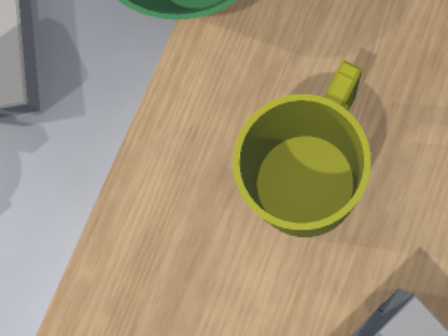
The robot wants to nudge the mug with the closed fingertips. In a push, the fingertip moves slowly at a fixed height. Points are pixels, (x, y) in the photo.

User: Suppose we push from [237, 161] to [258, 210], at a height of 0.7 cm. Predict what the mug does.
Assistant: It slides, and turns counterclockwise by about 15° (seen from above).
